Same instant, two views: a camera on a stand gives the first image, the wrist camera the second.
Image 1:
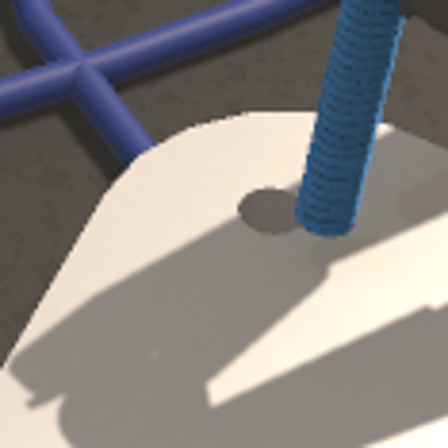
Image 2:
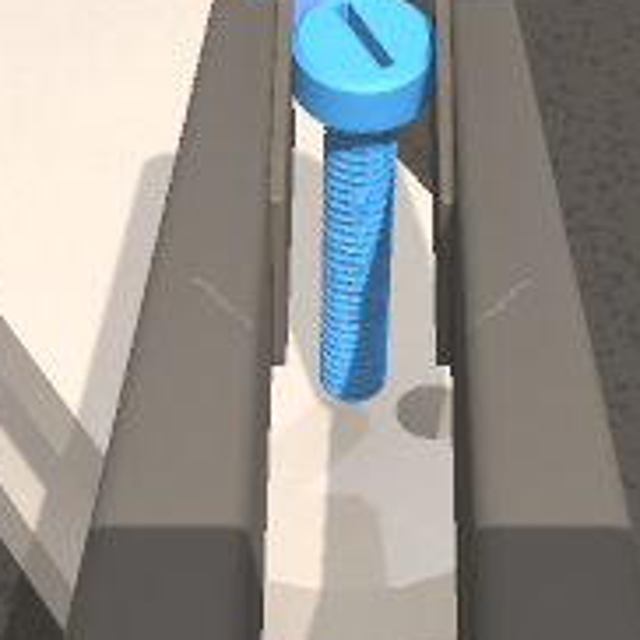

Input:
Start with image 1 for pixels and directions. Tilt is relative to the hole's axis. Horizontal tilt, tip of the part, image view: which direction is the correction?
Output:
Right
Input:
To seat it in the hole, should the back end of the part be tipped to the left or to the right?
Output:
left
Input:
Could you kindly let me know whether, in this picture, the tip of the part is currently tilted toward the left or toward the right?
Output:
The tip is tilted toward the left.
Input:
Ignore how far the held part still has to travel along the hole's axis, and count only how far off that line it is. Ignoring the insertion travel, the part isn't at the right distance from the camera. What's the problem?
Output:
It's too close to the camera.
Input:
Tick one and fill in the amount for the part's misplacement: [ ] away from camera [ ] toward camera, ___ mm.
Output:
Toward camera, 3 mm
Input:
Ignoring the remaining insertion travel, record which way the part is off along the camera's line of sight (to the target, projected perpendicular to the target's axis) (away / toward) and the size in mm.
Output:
Toward, 3 mm
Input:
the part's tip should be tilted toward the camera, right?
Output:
no
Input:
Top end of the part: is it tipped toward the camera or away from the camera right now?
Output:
away
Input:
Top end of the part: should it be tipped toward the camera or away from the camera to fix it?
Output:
toward
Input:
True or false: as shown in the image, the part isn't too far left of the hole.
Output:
True
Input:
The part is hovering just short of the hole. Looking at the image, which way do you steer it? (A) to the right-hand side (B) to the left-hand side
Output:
B
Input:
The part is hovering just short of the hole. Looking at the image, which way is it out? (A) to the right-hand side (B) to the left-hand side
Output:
A
